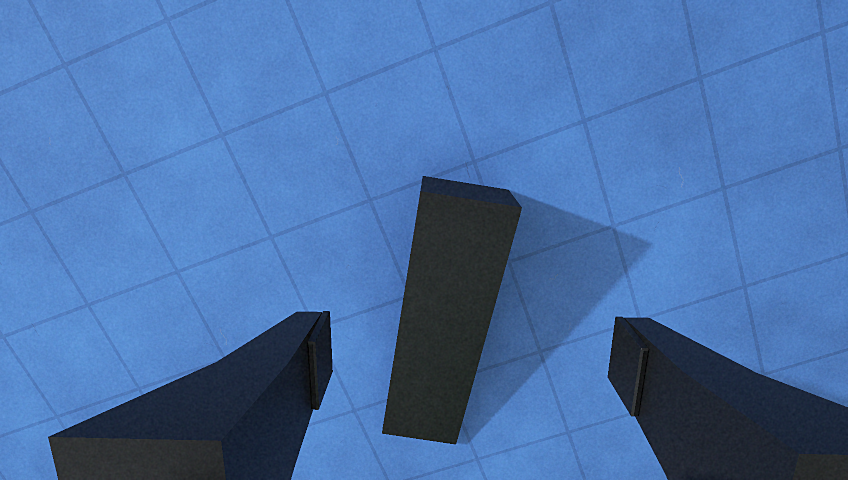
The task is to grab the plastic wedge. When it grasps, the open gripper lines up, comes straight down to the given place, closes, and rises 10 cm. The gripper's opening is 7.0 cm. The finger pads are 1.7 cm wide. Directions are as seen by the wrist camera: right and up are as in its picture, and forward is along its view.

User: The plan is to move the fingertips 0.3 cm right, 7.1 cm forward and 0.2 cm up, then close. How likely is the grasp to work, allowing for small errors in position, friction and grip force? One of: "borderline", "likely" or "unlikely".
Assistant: likely
